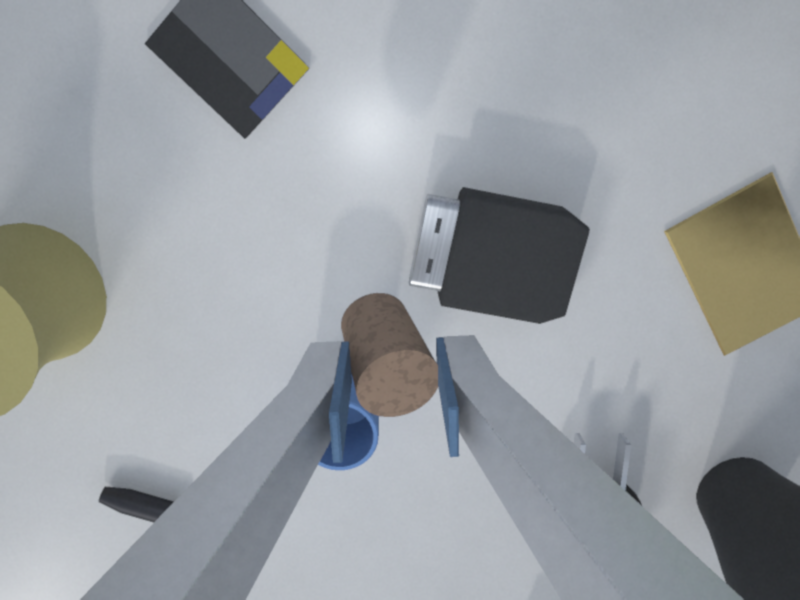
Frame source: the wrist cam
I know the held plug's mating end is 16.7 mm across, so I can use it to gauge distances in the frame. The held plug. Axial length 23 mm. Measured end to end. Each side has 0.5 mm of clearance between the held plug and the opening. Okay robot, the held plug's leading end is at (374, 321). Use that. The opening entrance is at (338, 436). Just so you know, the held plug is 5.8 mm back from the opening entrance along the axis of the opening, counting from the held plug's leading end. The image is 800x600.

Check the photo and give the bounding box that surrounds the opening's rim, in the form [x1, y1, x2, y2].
[304, 405, 373, 466]
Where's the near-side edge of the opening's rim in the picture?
(341, 405)
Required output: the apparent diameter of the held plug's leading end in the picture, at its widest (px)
67 px
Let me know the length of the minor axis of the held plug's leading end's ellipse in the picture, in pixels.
53 px
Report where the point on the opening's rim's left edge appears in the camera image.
(304, 433)
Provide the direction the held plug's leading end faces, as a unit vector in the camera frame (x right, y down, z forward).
[-0.25, -0.55, 0.80]
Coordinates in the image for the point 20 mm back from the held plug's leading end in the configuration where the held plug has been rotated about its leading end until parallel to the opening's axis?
(372, 354)
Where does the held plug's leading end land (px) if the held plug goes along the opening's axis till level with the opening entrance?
(374, 312)
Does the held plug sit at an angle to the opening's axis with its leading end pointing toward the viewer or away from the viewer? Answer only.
Toward
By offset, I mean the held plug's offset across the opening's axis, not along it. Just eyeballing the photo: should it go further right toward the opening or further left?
It should go further left.
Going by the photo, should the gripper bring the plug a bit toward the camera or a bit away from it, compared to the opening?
A bit away from the camera, 34.0 mm.
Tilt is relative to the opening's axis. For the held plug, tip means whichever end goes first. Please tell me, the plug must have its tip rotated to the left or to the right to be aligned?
To the right.
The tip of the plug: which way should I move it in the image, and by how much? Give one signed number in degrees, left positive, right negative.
-16°
